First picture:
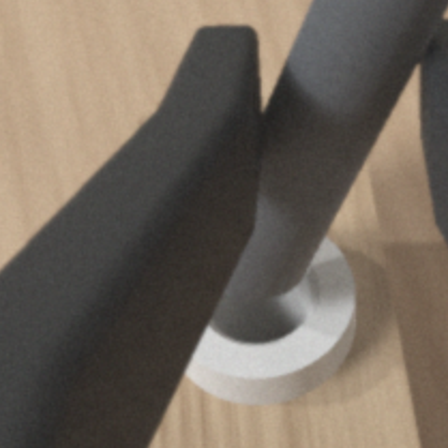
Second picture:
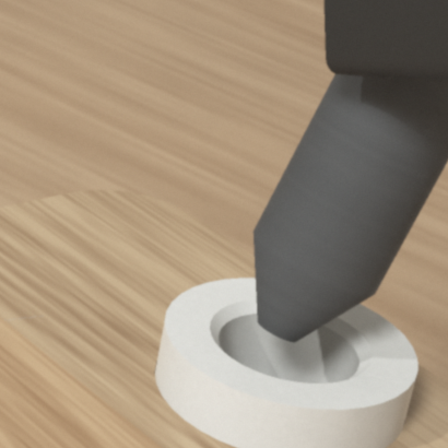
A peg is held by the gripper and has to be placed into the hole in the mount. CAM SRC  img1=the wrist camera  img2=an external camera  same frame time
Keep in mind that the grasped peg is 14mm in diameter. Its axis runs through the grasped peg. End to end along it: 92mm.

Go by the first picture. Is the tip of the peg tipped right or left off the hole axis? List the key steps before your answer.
Tip at (239,288)
50 mm back along its center line: (362,38)
If it were straight, that would be at (206,21)
The difference has a component of 152.6 px right
At about 8.75 px/mm, that's 152.6 / 8.75 = 17.4 mm
Its rear end leans asin(17.4 / 50) = 20° that way, so its tip points left
=> Left
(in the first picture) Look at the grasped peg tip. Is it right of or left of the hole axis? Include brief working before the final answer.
Tip at (239,288), hole at (259,292)
Gap along the axis ≈ 1.9 mm
Pushed straight in, it lands at (240,296)
Its miss has a component of 18.9 px left
Scale that way ≈ 7.13 px/mm
Offset = 18.9 / 7.13 = 2.7 mm
=> Left
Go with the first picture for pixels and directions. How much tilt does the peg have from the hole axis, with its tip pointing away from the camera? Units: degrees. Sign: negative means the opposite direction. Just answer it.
+3
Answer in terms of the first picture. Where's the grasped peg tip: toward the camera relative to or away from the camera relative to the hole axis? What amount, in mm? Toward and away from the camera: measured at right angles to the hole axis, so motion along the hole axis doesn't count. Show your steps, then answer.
The first picture: tip at (239,288), hole at (259,292)
The second picture: tip at (277,331), hole at (290,339)
Let g be the gap along the axis, d the offset away from the first picture's camera, and s the offset to the right in the first picture
s ≈ -2.7 mm
In the first picture it looks 0.9 mm out along the axis: 0.59 g + 0.81 d + 0.01 s = 0.9
In the second picture it looks 0.6 mm out along the axis: 0.88 g + 0.3 d + 0.37 s = 0.6
Solving: g = 1.9 mm, d = -0.2 mm
=> Toward, 0.2 mm
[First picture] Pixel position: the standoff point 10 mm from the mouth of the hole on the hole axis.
(254,248)
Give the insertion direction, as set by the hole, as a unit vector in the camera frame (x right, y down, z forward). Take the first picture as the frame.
[0.05, 0.78, 0.63]
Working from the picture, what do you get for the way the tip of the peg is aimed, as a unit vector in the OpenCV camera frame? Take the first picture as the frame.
[-0.30, 0.74, 0.61]
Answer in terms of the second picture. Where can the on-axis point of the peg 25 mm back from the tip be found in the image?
(390,119)
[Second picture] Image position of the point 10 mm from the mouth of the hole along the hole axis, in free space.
(308,257)
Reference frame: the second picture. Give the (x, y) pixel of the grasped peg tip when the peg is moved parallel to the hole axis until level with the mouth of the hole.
(273,346)
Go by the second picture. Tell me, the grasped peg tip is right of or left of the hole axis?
Left
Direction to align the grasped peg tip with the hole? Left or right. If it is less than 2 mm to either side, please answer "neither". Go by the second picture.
neither
